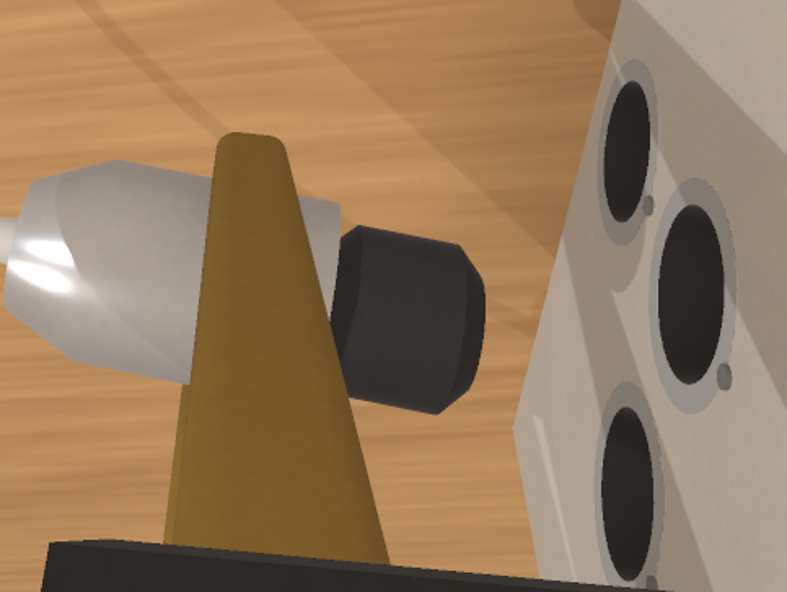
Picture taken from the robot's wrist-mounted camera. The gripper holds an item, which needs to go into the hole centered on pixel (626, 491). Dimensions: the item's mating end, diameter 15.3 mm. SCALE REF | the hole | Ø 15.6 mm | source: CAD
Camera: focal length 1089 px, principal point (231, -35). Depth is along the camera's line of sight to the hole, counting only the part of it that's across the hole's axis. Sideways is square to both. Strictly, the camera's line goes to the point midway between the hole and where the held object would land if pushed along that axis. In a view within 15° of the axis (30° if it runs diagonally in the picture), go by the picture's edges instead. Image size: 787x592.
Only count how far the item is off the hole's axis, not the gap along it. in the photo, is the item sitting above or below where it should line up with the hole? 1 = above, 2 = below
1
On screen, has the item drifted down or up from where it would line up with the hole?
Up
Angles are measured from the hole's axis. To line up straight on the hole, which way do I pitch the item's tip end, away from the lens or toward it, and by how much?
Toward the lens, 2°
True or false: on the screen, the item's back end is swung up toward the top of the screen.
True
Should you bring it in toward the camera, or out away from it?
Out away from it
